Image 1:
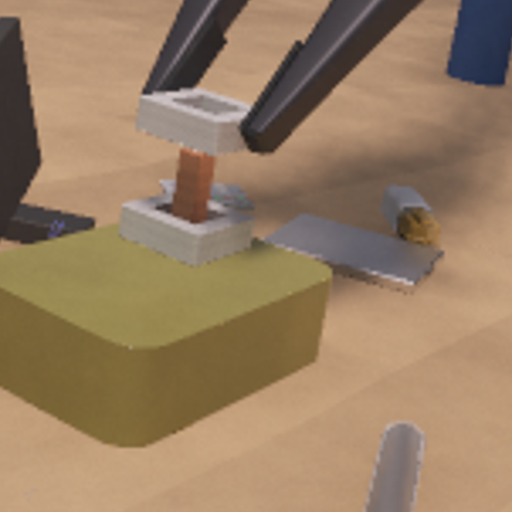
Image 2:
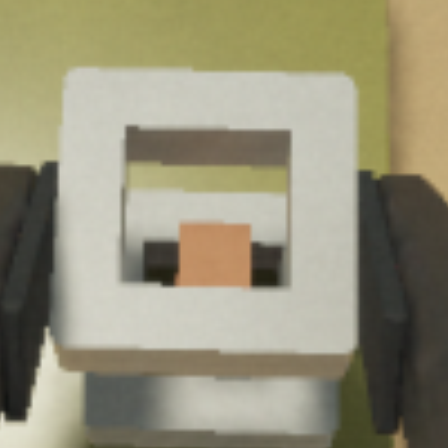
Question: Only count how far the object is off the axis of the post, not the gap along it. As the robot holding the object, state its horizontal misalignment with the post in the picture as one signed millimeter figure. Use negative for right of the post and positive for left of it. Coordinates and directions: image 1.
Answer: -0.7 mm
